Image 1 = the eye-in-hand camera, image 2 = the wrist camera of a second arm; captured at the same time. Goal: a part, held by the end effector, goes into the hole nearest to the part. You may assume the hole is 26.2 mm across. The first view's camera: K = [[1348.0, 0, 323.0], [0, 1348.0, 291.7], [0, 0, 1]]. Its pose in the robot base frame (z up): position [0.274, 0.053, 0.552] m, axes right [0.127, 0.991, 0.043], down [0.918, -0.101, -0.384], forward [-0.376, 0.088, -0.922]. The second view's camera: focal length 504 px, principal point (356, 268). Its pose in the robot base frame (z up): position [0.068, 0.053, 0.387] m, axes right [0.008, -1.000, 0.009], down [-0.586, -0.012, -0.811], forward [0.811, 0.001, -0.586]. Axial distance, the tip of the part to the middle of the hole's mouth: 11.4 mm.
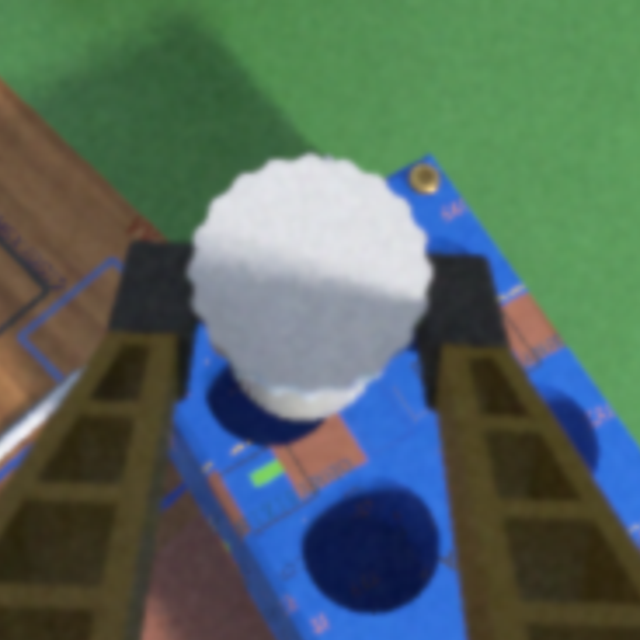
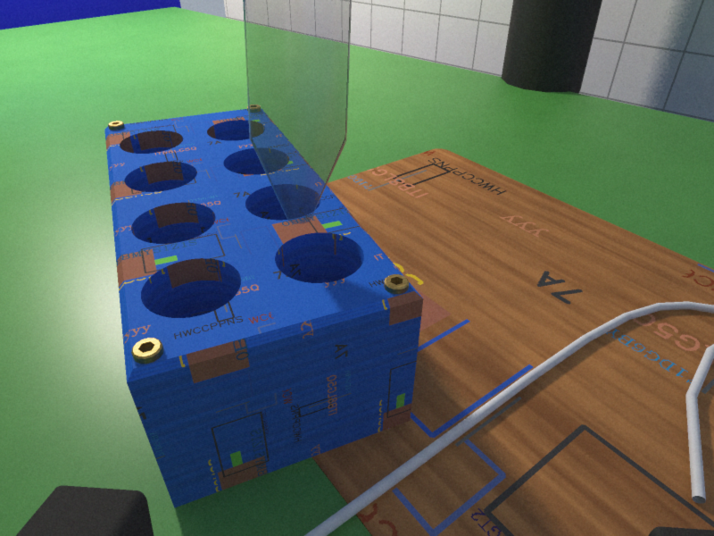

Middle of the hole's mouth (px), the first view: (270, 382)
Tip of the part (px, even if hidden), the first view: (301, 367)
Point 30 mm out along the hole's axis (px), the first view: (271, 326)
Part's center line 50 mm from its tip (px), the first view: (306, 313)
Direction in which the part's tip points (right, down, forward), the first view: [-0.03, 0.22, 0.98]
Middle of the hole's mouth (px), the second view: (319, 256)
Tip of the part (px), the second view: (299, 219)
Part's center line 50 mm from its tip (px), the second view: (297, 24)
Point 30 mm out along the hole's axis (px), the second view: (315, 160)
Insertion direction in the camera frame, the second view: [-0.01, 0.81, 0.59]
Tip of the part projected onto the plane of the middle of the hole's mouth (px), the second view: (301, 253)
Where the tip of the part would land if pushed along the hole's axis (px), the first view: (300, 386)
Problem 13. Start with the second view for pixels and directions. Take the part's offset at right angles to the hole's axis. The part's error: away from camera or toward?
Away from the camera.
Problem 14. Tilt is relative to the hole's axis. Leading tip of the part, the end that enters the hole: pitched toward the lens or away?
Toward the lens
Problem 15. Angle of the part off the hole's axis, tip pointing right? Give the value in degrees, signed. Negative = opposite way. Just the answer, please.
-3
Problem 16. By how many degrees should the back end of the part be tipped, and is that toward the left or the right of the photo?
3°, toward the left.
